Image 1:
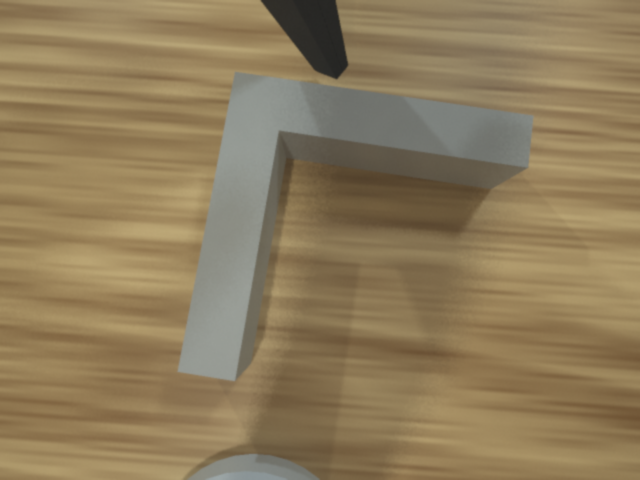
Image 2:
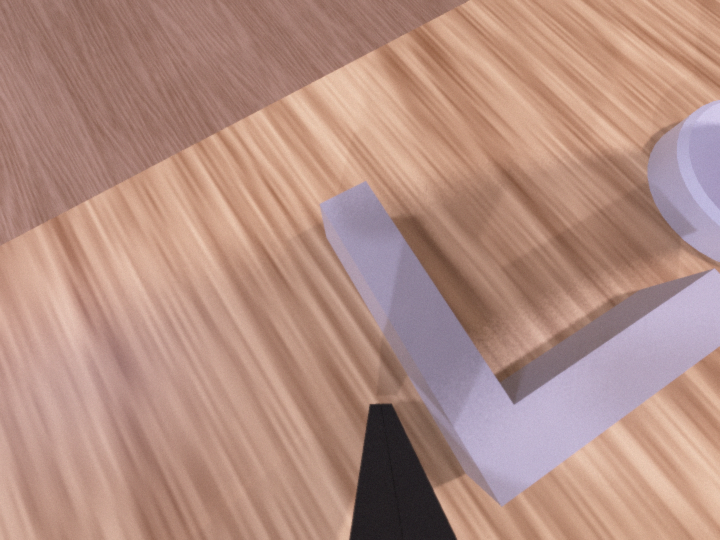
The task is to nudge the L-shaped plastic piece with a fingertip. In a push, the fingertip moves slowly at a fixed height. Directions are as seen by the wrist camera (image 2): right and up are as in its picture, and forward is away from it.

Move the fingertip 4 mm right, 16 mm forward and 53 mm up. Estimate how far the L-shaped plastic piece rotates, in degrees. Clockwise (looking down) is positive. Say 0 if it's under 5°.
13

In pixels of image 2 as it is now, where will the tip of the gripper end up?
(387, 281)
